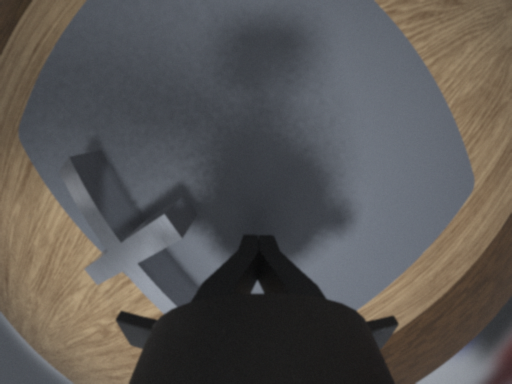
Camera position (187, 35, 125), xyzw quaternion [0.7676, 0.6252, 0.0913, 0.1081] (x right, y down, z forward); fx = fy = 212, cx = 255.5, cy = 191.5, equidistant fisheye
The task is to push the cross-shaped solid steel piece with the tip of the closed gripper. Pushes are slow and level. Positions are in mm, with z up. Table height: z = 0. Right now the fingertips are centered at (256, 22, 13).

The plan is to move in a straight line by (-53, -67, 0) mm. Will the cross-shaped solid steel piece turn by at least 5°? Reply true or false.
true

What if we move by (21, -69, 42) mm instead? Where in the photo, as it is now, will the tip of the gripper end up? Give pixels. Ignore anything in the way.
(150, 328)

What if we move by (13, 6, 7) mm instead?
(271, 272)
